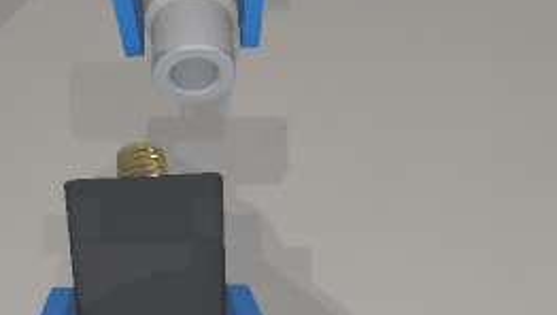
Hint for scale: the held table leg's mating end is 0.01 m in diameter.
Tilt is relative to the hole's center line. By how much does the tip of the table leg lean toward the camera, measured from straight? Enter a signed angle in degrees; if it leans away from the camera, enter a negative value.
3°
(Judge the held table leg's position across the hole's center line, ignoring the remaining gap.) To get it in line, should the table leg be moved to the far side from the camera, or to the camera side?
To the far side from the camera, 4.7 mm.
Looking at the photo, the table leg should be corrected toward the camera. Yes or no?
No
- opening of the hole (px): [194, 77]
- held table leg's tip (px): [140, 155]
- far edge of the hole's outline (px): [194, 93]
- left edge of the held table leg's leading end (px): [116, 156]
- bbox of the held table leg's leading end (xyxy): [116, 141, 164, 167]
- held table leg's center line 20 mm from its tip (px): [146, 247]
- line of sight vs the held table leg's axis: 58°
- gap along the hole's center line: 22.6 mm
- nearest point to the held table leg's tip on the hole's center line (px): [199, 166]
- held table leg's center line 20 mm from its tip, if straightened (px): [142, 245]
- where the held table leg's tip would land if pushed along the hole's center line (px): [139, 64]
